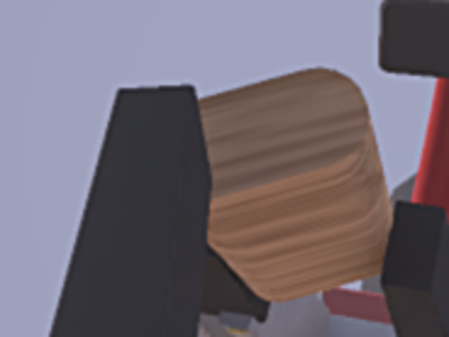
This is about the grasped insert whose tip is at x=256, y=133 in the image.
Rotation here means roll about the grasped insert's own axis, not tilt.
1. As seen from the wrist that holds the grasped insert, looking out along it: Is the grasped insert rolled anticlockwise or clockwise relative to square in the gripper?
clockwise
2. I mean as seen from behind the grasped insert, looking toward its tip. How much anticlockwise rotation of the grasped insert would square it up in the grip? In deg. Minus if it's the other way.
+26
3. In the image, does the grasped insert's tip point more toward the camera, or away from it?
toward
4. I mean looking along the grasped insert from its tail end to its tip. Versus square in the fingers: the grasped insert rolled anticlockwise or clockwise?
clockwise
